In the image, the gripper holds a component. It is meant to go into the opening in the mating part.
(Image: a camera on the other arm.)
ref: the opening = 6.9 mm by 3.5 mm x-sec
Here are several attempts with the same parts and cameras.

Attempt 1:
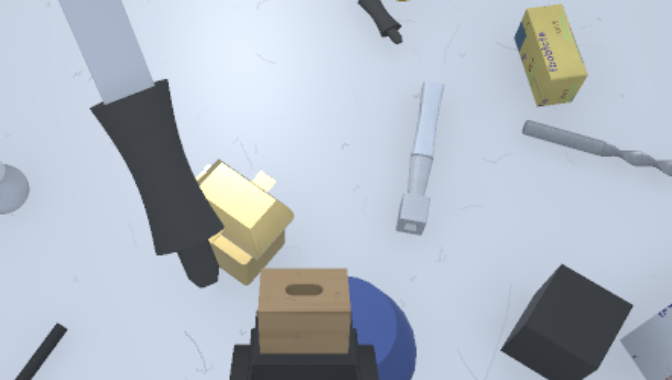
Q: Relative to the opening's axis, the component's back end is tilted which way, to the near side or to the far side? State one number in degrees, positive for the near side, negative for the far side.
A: -11
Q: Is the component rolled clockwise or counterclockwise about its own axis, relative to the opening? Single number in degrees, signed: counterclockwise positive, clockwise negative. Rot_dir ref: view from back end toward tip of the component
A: 20
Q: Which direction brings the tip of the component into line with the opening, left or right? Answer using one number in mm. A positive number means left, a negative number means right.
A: -18
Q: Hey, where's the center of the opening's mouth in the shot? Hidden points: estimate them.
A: [304, 289]

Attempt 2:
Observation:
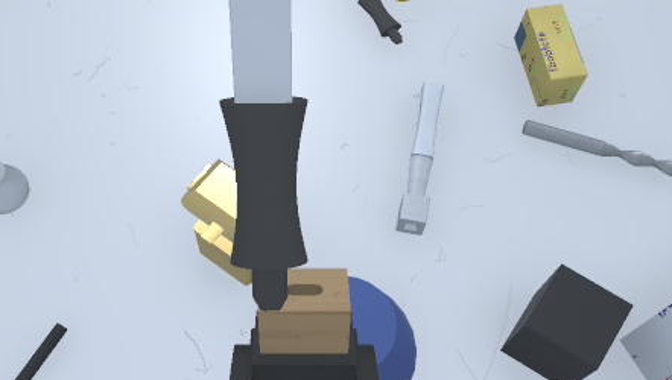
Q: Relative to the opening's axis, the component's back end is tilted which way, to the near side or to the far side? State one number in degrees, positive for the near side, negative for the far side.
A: -10
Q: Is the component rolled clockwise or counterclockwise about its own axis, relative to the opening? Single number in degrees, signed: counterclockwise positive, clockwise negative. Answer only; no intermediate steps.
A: 2
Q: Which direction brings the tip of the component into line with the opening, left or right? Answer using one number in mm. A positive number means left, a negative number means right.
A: -6
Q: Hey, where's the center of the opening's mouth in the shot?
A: [304, 289]

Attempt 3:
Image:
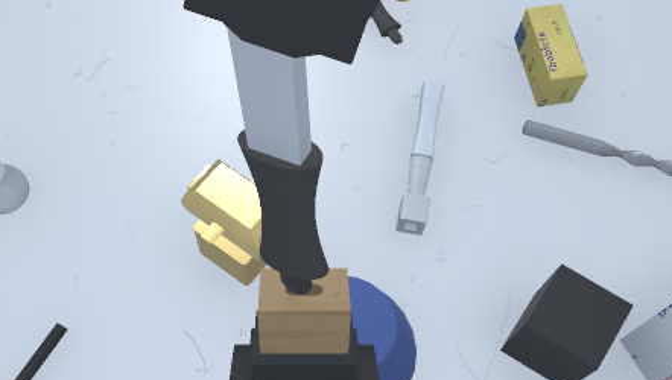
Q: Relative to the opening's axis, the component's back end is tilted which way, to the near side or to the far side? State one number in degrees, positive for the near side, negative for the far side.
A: 19
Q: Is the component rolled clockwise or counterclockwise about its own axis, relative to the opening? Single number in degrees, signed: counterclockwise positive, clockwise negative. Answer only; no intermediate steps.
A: -29
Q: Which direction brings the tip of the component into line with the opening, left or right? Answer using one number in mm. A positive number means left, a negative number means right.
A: -1
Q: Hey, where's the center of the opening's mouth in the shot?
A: [304, 289]

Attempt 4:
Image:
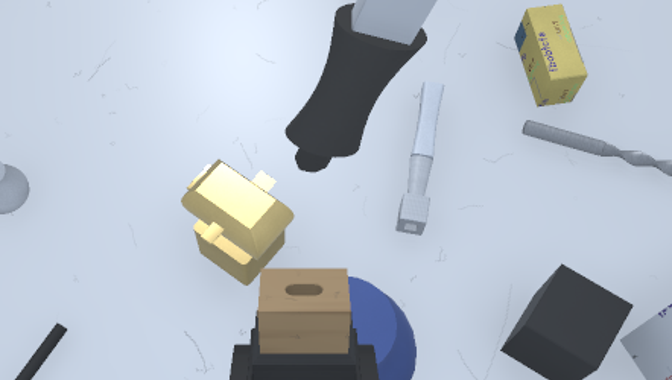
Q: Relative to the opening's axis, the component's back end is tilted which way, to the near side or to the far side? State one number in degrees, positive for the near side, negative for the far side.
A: 30
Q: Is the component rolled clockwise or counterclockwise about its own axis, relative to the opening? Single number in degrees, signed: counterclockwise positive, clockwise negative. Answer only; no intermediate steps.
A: 2
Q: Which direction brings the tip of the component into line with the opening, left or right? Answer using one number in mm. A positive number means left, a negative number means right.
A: 0
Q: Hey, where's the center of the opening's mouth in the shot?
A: [304, 289]

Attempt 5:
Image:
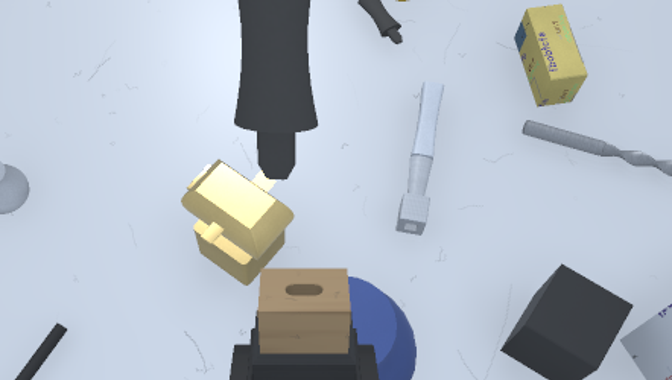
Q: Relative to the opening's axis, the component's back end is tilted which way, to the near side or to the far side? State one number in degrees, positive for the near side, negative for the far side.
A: 0
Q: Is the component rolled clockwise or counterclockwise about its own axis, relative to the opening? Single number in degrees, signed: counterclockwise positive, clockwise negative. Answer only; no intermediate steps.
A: -4
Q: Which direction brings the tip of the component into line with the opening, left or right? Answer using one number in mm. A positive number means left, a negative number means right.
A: -5
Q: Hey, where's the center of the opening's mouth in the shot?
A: [304, 289]

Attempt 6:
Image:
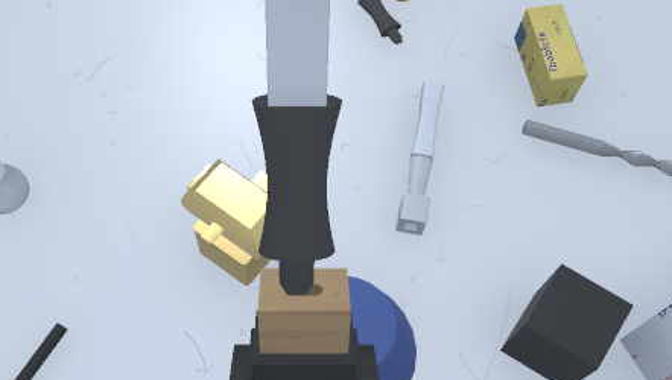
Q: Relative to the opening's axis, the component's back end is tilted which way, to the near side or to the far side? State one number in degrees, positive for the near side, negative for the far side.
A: 0
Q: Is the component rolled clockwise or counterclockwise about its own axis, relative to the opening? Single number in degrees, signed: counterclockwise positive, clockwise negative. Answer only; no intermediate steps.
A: 1
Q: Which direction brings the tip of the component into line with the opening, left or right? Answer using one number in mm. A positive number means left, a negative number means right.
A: -1
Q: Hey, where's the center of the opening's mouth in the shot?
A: [304, 289]

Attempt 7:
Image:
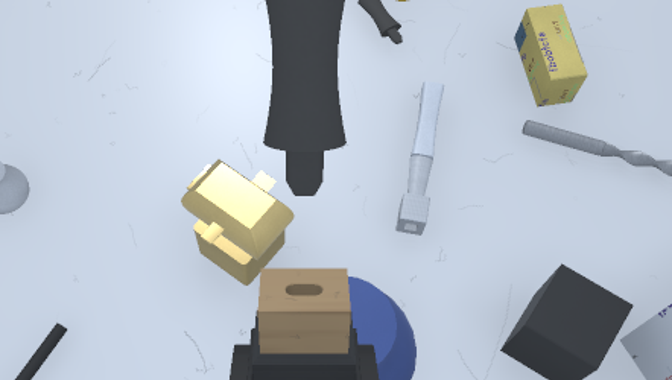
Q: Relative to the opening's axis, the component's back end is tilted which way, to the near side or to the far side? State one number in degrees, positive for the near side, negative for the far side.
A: 0
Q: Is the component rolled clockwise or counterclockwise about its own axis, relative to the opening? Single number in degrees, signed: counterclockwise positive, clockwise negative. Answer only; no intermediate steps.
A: 0
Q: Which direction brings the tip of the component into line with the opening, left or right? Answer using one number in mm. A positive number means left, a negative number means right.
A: 0
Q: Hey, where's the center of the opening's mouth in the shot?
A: [304, 289]

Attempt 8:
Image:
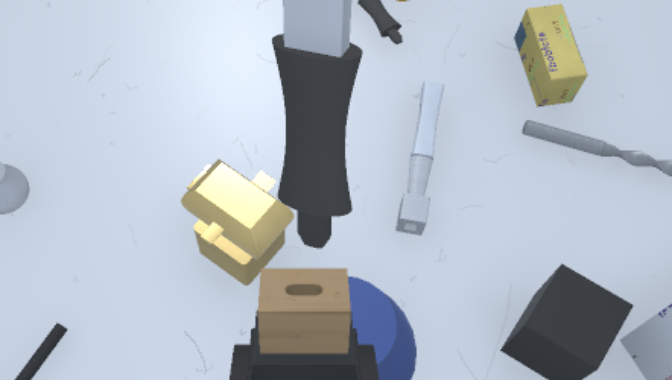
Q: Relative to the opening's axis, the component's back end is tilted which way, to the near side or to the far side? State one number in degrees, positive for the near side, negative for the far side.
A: 7
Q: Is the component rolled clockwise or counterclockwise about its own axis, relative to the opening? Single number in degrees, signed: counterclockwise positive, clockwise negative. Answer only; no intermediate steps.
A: -23
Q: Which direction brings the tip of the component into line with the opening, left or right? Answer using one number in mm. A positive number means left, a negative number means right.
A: 2
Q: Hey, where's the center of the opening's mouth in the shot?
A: [304, 289]
